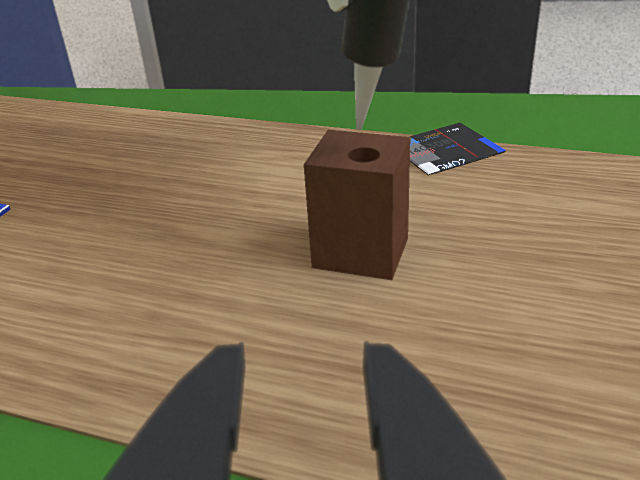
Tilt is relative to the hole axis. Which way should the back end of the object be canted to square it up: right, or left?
It should be canted left.

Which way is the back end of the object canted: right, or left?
It's canted right.

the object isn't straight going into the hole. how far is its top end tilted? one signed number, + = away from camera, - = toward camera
-11°

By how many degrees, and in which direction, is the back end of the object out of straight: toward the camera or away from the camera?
11°, toward the camera

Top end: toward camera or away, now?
toward

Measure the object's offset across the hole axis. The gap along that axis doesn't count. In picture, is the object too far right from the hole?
No

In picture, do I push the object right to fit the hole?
Yes

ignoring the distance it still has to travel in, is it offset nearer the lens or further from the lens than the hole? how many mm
further from the lens, 4.0 mm
